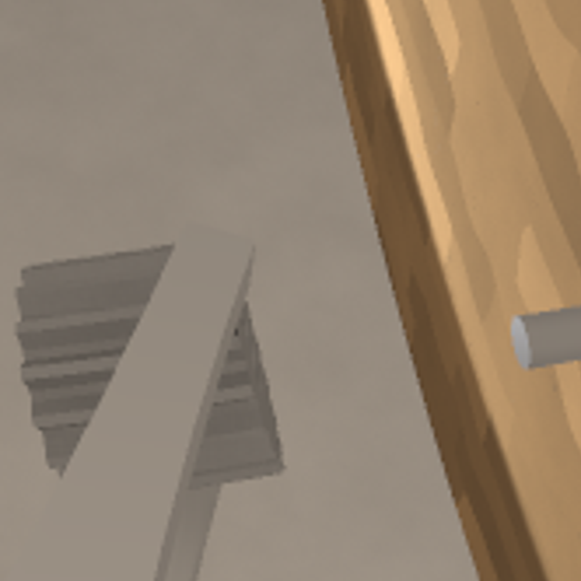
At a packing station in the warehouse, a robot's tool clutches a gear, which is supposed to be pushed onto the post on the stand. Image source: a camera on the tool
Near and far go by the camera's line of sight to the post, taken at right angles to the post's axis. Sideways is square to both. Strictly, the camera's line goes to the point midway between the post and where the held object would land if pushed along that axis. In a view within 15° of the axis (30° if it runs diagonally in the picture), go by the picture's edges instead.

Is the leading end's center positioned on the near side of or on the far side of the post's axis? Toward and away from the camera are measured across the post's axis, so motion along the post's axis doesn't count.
Near side

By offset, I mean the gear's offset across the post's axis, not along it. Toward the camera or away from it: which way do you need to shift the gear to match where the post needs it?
Away

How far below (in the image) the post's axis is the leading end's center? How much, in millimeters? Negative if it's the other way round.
-2.2

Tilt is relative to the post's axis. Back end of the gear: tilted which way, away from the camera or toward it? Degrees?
Away from the camera, 7°

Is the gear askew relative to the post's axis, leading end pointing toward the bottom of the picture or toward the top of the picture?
Up

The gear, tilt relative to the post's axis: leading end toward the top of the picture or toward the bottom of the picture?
Up

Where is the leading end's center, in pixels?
(252, 354)

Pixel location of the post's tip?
(520, 342)

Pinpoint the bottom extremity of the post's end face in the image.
(525, 369)

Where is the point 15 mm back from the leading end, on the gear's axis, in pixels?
(105, 377)

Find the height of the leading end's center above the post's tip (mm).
27.7 mm

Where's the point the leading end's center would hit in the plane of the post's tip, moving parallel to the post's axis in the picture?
(523, 322)

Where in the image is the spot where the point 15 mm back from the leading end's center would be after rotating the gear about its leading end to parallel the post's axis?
(100, 363)
